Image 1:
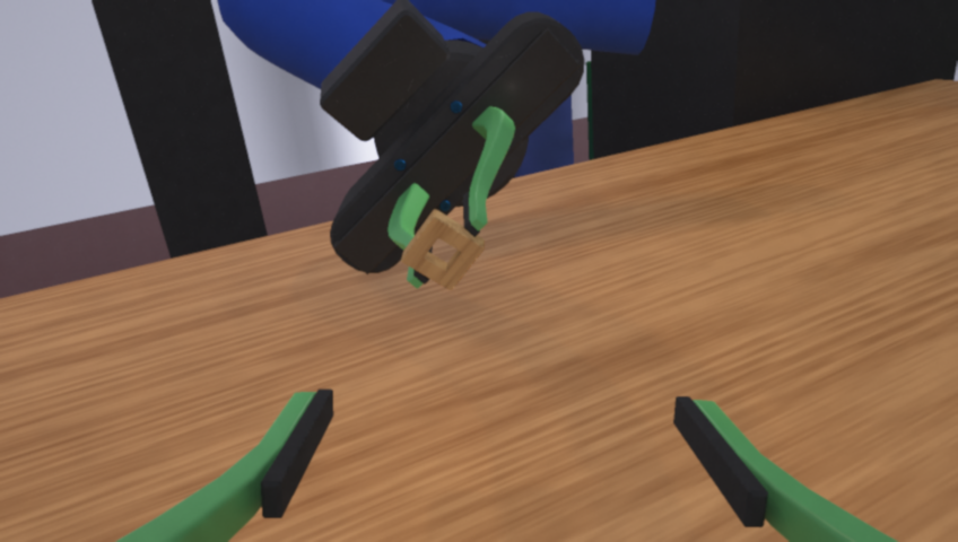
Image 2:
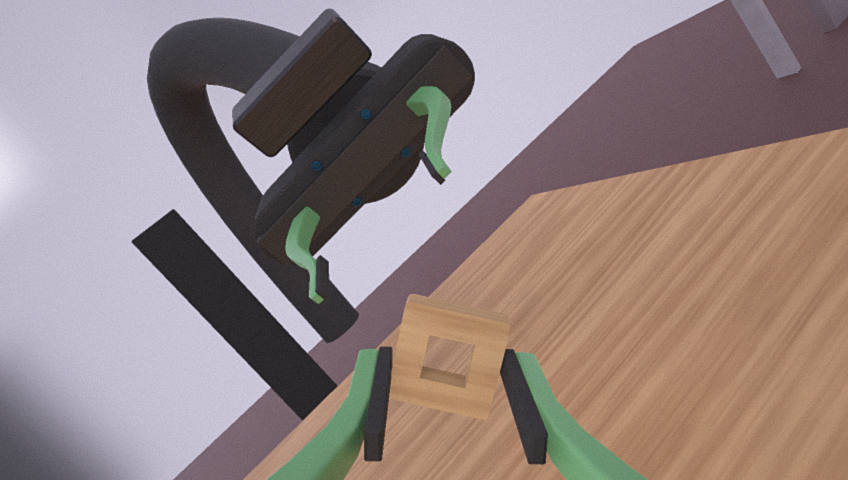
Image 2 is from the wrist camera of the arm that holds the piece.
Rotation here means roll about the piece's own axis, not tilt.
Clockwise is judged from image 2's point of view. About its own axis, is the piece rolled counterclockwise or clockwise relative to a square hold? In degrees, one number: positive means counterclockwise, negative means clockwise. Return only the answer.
-10.2

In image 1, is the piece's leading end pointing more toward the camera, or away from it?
toward

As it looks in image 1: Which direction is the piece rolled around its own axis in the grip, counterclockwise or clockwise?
counterclockwise

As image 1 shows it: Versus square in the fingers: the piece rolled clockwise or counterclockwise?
counterclockwise
